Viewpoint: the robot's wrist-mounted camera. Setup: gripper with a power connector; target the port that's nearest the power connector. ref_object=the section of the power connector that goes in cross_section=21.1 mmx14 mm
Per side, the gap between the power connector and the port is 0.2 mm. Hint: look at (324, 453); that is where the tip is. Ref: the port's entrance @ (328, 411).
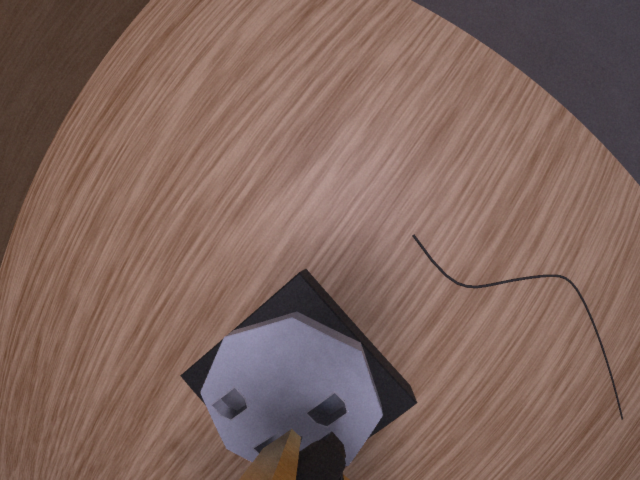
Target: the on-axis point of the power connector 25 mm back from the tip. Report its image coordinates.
(308, 475)

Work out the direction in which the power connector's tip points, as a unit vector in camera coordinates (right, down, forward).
[0.27, 0.21, 0.94]

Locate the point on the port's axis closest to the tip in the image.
(322, 453)

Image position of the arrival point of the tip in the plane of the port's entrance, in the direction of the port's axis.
(330, 411)

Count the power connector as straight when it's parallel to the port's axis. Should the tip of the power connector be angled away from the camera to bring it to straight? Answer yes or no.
no

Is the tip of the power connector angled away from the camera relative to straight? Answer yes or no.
yes

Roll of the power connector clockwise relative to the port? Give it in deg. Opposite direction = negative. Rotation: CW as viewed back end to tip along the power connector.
-2

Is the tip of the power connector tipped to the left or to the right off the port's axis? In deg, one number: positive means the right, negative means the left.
12

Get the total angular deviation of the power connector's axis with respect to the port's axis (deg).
16°
